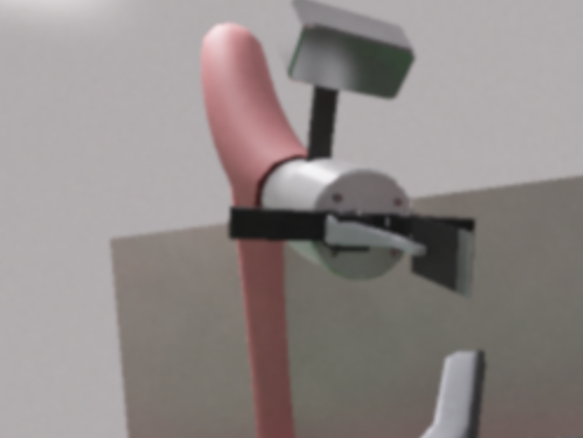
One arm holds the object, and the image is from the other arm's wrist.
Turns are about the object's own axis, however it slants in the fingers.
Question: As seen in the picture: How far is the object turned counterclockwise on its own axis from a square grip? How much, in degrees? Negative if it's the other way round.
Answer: 5

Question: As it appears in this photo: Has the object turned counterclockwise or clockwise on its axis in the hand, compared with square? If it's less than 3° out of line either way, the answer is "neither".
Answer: counterclockwise
